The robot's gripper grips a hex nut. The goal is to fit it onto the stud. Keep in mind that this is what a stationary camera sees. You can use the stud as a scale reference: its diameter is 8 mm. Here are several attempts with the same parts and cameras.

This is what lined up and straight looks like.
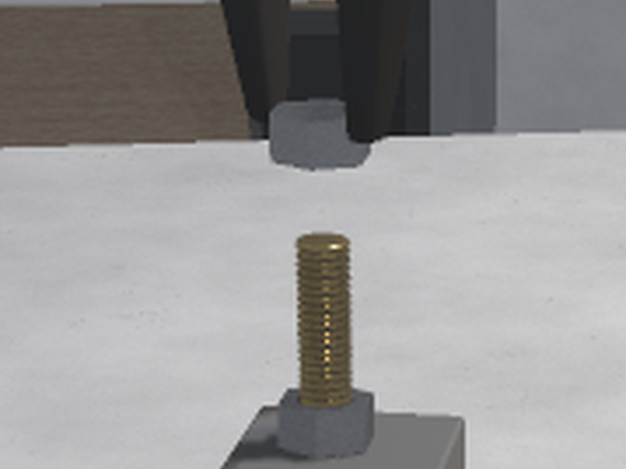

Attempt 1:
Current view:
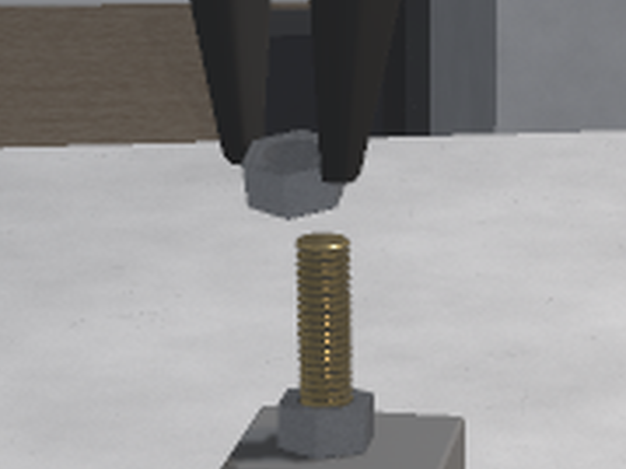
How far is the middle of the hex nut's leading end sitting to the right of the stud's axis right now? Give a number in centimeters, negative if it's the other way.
-0.3
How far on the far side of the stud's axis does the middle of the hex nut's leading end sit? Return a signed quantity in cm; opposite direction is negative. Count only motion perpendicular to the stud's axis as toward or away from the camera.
0.3
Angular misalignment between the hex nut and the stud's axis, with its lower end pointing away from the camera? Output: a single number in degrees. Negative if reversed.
12

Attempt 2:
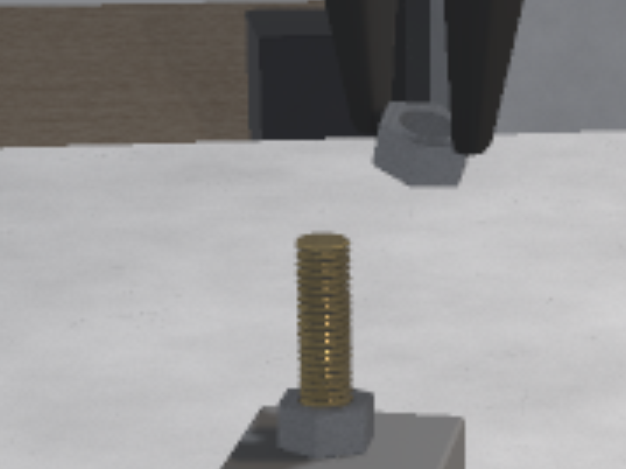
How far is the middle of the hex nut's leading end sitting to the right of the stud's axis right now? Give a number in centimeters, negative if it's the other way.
1.4
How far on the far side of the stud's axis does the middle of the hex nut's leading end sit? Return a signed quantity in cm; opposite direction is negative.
1.3
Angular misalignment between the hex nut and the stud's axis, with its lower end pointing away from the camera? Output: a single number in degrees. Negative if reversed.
14

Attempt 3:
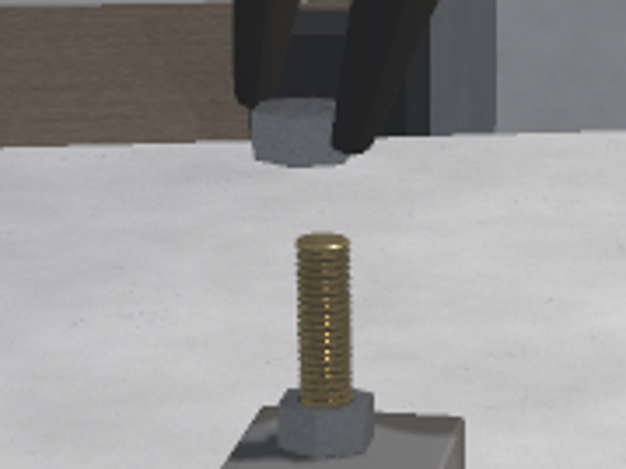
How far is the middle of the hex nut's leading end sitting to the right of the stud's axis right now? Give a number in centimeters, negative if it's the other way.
-0.2
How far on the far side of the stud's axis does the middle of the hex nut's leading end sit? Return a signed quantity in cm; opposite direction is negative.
-0.1
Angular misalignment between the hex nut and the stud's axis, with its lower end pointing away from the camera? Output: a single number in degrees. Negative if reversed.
0
